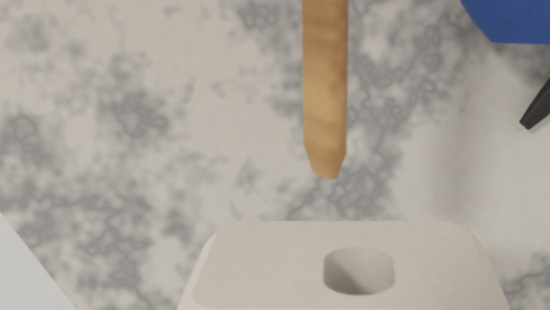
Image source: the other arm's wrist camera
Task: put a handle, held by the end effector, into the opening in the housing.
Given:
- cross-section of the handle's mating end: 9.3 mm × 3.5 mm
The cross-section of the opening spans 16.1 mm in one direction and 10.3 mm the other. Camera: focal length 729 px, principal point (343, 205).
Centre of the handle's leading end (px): (324, 173)
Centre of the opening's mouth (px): (358, 269)
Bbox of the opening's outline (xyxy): [322, 246, 395, 295]
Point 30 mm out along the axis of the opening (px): (360, 61)
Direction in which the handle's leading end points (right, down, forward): [-0.01, 0.94, 0.35]
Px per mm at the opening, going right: 6.9
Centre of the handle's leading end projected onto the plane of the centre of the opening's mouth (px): (325, 256)
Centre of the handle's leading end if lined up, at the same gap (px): (359, 183)

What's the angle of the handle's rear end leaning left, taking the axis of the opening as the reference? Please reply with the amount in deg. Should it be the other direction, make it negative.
-1

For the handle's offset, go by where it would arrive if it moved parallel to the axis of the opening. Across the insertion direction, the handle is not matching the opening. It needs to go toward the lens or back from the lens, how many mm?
Toward the lens, 4.6 mm.

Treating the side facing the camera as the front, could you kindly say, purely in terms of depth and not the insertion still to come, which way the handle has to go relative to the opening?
Toward the front

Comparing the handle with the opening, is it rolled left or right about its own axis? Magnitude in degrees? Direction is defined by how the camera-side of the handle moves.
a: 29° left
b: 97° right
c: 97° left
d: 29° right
d

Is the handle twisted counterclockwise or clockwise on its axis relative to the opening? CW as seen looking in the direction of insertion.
Counterclockwise

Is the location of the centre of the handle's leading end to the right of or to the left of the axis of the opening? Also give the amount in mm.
Left, 4.9 mm

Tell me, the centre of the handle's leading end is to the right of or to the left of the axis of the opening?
Left
